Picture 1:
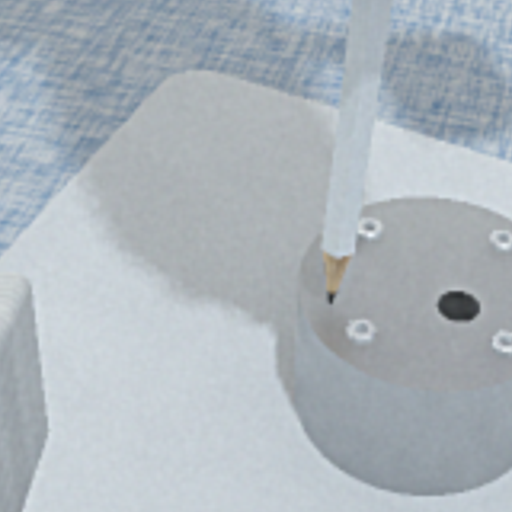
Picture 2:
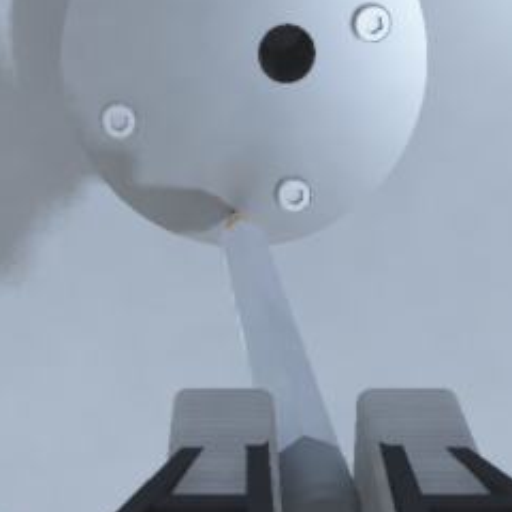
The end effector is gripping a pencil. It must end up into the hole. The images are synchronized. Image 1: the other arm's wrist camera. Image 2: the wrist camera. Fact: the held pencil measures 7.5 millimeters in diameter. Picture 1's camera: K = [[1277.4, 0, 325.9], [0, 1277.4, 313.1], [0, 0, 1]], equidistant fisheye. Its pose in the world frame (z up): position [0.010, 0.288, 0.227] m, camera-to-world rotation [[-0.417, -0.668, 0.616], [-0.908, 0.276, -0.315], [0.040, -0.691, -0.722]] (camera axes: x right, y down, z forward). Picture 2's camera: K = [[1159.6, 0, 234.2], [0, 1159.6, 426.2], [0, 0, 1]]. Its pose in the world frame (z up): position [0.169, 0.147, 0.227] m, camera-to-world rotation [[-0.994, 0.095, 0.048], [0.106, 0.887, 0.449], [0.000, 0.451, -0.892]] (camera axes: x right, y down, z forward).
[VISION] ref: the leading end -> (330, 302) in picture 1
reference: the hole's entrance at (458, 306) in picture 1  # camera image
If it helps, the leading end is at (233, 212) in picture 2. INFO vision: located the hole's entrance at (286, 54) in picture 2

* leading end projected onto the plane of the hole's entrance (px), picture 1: (330, 303)
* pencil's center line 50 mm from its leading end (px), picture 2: (262, 312)
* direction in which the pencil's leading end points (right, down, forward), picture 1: [-0.09, 0.64, 0.76]
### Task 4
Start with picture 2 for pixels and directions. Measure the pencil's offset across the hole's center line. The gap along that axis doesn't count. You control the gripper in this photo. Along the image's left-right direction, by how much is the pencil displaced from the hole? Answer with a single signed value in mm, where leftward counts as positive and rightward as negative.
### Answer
+8.4 mm
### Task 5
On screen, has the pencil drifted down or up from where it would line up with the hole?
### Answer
Down
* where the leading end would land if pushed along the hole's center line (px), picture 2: (233, 211)
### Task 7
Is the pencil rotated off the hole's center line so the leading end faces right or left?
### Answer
left
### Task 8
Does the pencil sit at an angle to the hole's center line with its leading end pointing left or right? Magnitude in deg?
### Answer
left, 4°
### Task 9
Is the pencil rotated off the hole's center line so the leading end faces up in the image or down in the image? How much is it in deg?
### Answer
down, 1°
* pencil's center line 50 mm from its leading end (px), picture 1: (355, 123)
